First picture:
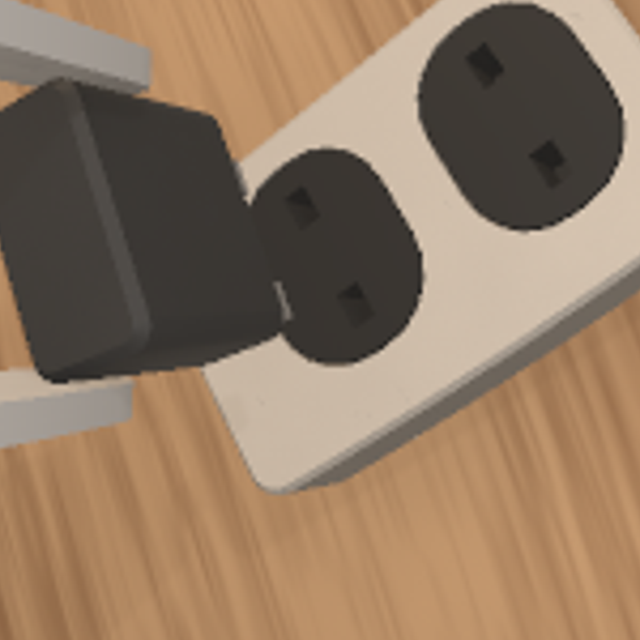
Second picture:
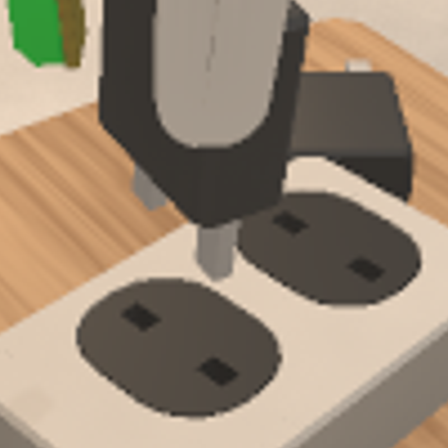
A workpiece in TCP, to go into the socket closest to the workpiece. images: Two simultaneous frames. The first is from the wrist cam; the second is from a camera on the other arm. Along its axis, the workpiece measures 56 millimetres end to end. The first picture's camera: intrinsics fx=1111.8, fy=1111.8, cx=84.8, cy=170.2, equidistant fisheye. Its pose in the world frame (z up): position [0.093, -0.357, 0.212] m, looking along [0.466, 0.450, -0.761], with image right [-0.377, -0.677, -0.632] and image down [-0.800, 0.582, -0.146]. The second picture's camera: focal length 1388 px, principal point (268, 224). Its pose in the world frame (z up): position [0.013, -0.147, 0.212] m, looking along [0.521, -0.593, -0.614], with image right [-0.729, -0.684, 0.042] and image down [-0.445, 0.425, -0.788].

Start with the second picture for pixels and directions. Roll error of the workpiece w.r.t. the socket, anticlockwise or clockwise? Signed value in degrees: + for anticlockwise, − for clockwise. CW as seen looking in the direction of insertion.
-12

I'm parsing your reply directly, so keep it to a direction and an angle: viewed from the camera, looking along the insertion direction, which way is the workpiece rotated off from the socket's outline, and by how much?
clockwise 12°

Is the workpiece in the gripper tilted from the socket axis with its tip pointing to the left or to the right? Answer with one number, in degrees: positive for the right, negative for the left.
-4

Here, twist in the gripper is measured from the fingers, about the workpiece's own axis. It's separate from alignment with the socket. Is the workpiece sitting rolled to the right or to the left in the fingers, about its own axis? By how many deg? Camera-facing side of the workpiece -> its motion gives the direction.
25° right

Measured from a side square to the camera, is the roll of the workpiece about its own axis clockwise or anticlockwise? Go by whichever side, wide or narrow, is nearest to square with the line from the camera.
Anticlockwise

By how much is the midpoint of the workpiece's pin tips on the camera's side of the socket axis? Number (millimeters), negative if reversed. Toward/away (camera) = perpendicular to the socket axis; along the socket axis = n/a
-0.1
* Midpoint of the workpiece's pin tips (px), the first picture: (256, 242)
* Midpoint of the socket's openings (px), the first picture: (328, 256)
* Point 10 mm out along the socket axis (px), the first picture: (303, 251)
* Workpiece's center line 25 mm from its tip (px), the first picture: (178, 237)
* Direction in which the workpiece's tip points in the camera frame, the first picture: [0.59, 0.08, 0.80]
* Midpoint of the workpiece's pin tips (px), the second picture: (180, 234)
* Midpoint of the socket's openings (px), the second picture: (178, 343)
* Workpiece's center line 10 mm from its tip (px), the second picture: (184, 192)
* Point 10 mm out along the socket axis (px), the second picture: (178, 305)
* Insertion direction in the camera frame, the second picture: [-0.04, 0.79, 0.61]
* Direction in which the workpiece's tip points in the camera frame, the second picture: [-0.11, 0.75, 0.65]
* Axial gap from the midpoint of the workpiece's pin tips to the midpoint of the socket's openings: 27.4 mm
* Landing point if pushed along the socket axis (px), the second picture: (180, 343)
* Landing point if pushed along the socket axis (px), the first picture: (330, 255)

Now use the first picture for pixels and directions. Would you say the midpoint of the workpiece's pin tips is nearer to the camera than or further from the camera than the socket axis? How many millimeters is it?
0.4 mm nearer
